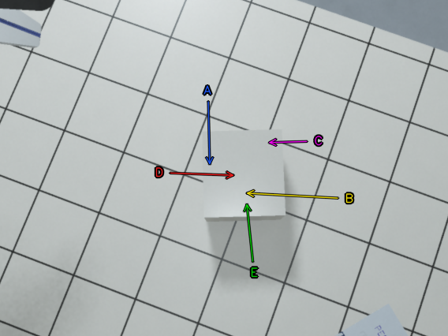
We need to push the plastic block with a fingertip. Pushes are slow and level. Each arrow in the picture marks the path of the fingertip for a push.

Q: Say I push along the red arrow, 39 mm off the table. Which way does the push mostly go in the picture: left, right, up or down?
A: right

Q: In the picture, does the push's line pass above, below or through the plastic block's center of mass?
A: Through it

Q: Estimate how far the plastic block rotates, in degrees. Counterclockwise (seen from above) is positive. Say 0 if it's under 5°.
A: 0
